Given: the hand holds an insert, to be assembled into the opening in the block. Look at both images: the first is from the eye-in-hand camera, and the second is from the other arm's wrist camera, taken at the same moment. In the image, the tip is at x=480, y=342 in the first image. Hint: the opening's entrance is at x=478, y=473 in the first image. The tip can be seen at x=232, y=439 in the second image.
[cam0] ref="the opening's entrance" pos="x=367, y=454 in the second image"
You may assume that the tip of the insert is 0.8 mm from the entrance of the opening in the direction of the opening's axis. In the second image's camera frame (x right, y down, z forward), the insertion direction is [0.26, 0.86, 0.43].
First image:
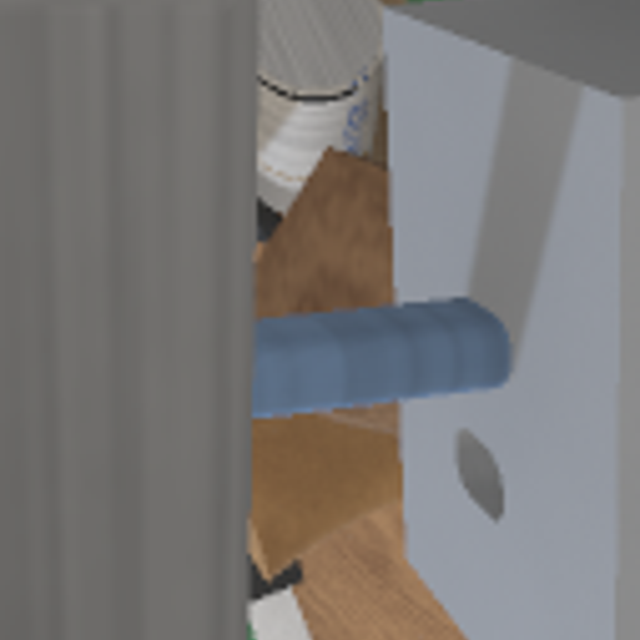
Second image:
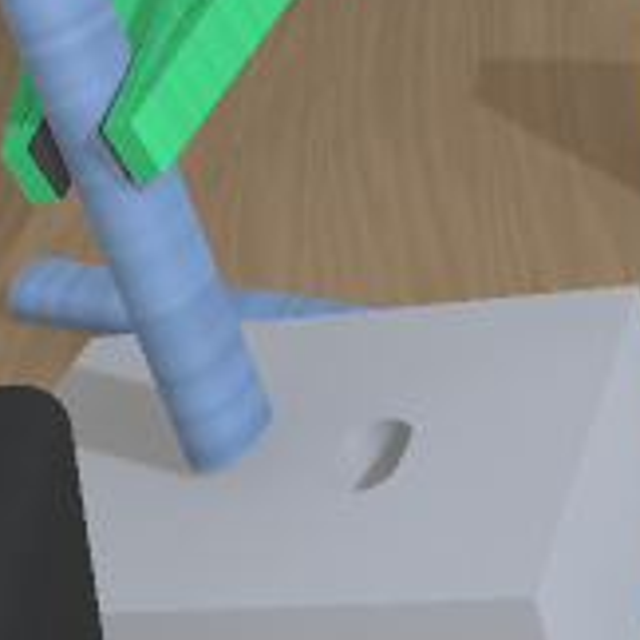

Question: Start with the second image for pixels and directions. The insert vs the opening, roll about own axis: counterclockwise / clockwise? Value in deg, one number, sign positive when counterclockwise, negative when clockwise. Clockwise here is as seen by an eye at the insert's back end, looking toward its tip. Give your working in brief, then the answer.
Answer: Across its tip, its midline runs from x=201, y=445 to x=263, y=434
Matched to the opening, that would run from x=201, y=445 to x=263, y=434
So it's rolled about 0°
Answer: 0

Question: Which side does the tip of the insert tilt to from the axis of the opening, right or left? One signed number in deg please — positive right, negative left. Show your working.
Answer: Tip at x=232, y=439
30 mm back along its center line: x=122, y=166
If it were straight, that would be at x=136, y=173
The difference has a component of 12.7 px left
At about 10.66 px/mm, that's 12.7 / 10.66 = 1.2 mm
Its back end leans asin(1.2 / 30) = 2° that way, so its tip points right
Answer: 2

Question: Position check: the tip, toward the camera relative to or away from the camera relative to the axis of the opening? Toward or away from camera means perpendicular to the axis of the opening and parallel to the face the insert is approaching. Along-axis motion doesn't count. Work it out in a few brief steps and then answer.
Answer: The second image: tip at x=232, y=439, opening at x=367, y=454
The first image: tip at x=480, y=342, opening at x=478, y=473
Let g be the gap along the axis, d the offset away from the second image's camera, and s the offset to the right in the second image
s ≈ -12.1 mm
In the second image it looks 5.7 mm out along the axis: 0.86 g + 0.51 d + 0.02 s = 5.7
In the first image it looks -2.7 mm out along the axis: 0.94 g - 0.34 d = -2.7
Solving: g = 0.8 mm, d = 10.2 mm
Answer: Away

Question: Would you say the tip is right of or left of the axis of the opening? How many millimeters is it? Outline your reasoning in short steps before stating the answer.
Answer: Tip at x=232, y=439, opening at x=367, y=454
Gap along the axis ≈ 0.8 mm
Pushed straight in, it lands at x=234, y=446
Its miss has a component of 123.3 px left
Scale that way ≈ 10.21 px/mm
Offset = 123.3 / 10.21 = 12.1 mm
Answer: Left, 12.1 mm

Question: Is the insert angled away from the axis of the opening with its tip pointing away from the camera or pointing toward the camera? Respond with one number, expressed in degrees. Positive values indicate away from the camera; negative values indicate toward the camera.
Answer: -7

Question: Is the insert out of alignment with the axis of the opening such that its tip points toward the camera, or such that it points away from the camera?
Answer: Toward
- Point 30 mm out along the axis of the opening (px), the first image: x=189, y=528
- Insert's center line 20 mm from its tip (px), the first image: x=284, y=365
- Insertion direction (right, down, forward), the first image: [0.97, -0.16, 0.17]
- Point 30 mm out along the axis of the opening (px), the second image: x=278, y=177
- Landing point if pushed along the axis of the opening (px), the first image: x=488, y=340

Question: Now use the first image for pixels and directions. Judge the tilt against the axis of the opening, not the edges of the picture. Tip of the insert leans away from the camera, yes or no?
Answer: Yes

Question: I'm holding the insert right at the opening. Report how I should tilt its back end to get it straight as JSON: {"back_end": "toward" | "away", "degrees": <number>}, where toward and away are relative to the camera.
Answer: {"back_end": "away", "degrees": 7}
